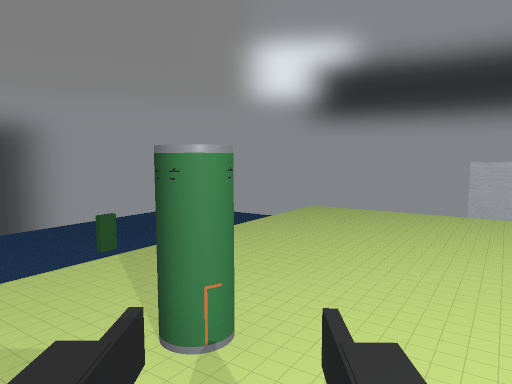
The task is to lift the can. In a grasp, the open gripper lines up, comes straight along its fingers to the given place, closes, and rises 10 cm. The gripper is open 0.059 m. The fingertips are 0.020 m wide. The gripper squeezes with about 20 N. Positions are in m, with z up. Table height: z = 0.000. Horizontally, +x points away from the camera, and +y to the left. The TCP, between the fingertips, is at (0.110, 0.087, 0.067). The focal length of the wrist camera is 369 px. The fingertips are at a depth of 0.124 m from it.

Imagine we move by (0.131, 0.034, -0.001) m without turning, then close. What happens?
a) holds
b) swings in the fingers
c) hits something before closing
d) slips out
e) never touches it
a

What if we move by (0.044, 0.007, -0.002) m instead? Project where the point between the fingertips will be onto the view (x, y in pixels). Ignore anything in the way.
(223, 293)

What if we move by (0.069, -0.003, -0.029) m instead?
(247, 324)

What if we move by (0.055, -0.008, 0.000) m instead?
(257, 279)
